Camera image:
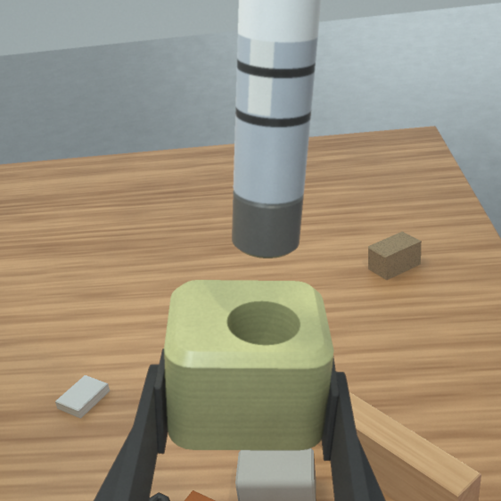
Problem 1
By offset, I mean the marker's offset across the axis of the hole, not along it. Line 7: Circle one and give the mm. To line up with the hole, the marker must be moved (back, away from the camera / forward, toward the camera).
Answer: Forward, toward the camera, 3.3 mm
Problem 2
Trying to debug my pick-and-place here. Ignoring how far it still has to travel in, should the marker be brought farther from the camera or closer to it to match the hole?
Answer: Closer
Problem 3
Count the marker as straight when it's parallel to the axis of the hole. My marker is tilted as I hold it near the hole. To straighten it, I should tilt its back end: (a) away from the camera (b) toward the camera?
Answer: b
